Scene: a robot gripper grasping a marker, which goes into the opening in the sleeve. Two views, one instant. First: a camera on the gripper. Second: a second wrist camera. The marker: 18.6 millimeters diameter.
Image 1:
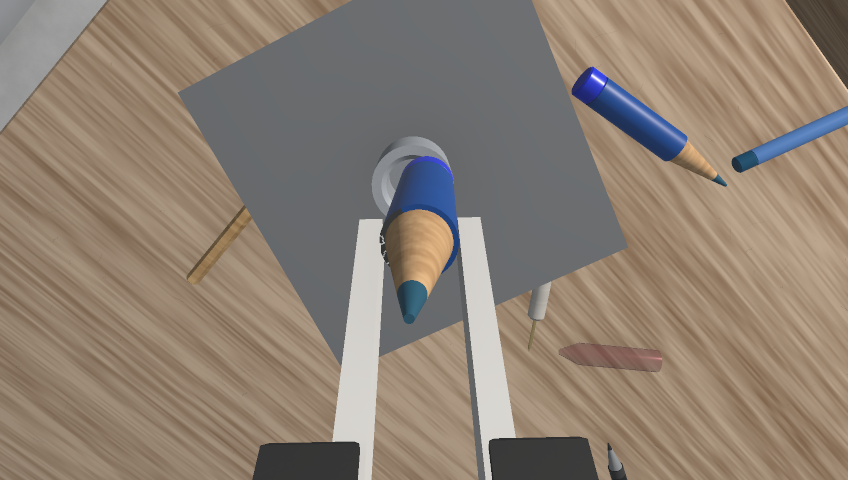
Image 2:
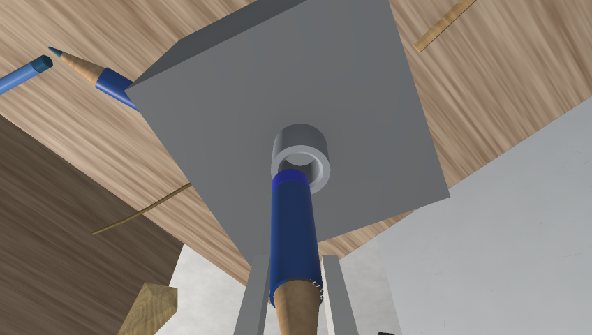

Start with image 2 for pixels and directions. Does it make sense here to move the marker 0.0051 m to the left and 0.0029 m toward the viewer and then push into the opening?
Not yet. That move goes the wrong way. Swing the marker's tail end 2° to the left, pivoting on its leading end. Move the marker 0.0051 m to the right and 0.0029 m toward the viewer. Then guide it straight in.
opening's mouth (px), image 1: (412, 186)
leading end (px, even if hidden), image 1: (426, 182)
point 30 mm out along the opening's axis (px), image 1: (412, 206)
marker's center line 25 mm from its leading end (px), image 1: (424, 198)
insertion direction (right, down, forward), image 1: [-0.01, -0.30, 0.95]
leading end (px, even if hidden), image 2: (290, 183)
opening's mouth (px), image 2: (300, 171)
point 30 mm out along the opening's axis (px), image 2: (301, 207)
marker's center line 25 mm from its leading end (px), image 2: (292, 215)
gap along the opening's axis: 0.0068 m
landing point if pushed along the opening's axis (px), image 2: (290, 176)
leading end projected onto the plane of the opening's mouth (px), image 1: (426, 178)
